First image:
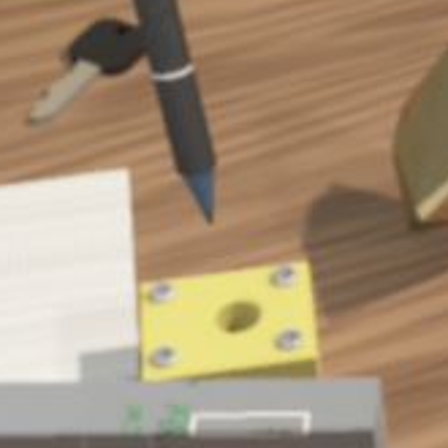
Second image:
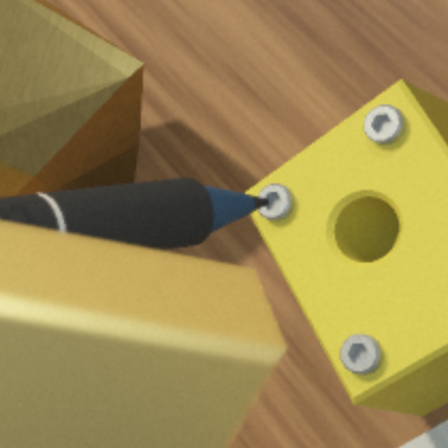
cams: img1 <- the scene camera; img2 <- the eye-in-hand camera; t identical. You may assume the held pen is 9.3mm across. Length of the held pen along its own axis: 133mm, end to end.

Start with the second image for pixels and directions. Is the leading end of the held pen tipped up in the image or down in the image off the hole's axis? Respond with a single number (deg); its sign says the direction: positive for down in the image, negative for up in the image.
-19

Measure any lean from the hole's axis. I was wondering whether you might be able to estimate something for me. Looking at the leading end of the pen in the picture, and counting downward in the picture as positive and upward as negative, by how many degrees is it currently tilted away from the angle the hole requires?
-19°

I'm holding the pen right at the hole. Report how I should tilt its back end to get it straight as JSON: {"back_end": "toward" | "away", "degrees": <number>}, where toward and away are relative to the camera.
{"back_end": "toward", "degrees": 8}

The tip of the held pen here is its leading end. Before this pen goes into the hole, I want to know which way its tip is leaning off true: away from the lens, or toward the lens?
Toward the lens

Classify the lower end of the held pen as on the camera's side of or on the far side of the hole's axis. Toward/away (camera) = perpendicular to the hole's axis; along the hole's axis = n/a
Camera's side

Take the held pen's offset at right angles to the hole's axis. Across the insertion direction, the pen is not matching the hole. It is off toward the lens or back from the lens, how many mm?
Toward the lens, 2 mm.
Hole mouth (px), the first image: (236, 314)
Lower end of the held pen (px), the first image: (211, 223)
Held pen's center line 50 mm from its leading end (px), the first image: (160, 23)
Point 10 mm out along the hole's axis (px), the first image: (231, 284)
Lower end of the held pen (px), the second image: (266, 201)
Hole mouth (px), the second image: (363, 228)
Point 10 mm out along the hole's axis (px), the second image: (330, 217)
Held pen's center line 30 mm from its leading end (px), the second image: (95, 223)
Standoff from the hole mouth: 31 mm
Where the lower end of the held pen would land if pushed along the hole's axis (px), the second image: (374, 238)
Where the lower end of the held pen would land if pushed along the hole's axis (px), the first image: (227, 317)
